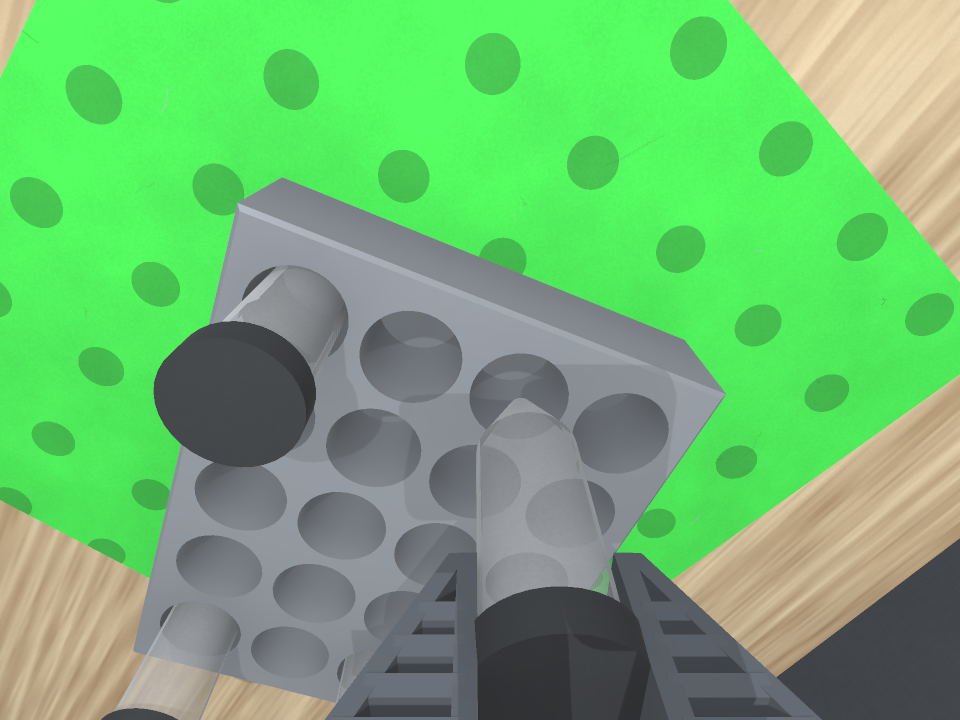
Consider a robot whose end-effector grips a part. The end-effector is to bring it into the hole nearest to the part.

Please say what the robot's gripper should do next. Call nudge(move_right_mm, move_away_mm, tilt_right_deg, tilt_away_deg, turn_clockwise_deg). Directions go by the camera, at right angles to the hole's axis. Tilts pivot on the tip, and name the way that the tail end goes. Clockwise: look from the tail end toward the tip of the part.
nudge(0.0, 1.1, 0, 0, 0)
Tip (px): (520, 407)
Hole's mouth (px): (519, 398)
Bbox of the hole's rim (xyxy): [469, 353, 568, 439]
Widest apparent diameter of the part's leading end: 22 px
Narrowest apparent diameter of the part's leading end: 19 px
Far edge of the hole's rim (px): (524, 438)
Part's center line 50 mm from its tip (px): (538, 543)
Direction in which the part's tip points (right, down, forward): [0.00, -0.44, 0.90]
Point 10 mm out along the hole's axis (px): (521, 417)
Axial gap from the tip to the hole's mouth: 0.68 cm
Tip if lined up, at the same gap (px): (520, 410)
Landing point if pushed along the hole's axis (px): (518, 394)
